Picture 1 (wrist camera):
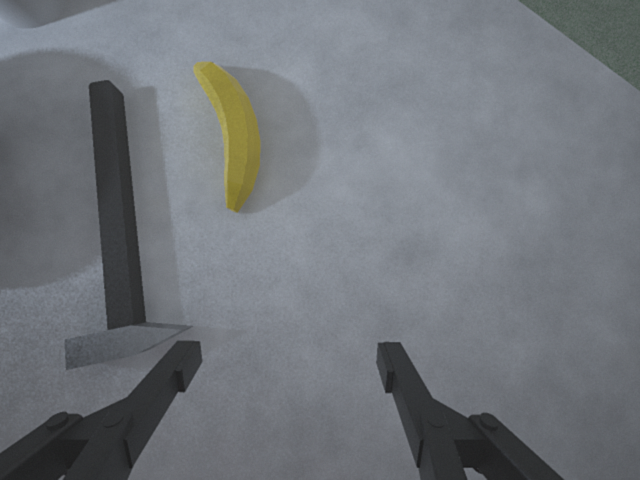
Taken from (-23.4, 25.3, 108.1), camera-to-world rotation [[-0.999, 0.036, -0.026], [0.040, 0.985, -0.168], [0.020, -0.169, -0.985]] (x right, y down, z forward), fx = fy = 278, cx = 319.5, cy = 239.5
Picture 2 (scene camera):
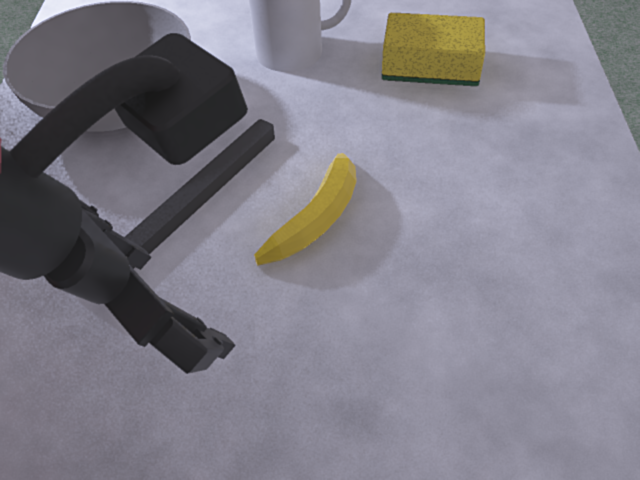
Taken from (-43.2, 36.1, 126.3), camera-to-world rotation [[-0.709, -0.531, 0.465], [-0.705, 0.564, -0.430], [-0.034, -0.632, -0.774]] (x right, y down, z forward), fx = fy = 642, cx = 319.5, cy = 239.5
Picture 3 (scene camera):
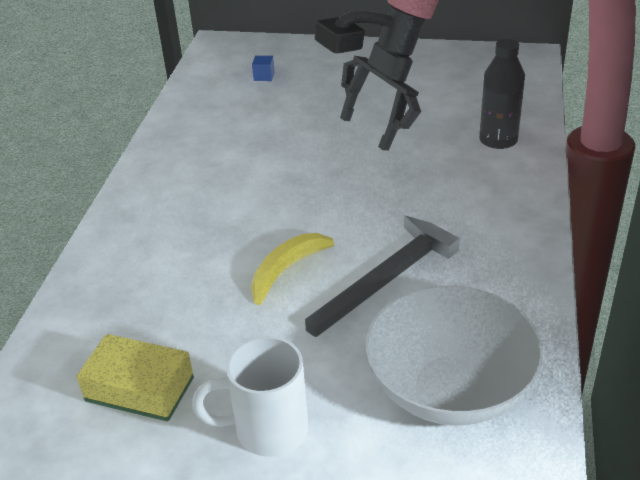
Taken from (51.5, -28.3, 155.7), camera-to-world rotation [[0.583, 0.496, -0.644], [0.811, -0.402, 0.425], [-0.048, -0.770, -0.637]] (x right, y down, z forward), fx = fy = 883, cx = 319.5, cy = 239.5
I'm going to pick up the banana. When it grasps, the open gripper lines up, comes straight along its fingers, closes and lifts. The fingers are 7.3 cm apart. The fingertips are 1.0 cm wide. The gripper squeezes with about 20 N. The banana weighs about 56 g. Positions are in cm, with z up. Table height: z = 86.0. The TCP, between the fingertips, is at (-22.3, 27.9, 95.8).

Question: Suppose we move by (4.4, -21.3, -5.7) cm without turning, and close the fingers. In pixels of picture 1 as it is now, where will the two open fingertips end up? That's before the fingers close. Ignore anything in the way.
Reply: (182, 34) and (280, 37)

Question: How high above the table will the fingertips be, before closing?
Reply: 4.1 cm

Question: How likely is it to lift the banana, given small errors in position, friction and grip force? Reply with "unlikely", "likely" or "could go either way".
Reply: unlikely

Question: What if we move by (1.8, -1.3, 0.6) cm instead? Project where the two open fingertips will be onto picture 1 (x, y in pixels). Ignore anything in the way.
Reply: (151, 322) and (332, 323)

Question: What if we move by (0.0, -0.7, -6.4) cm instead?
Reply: (241, 316) and (354, 317)

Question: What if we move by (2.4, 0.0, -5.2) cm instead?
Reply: (195, 333) and (317, 334)

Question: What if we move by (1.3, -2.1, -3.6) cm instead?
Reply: (204, 298) and (336, 299)
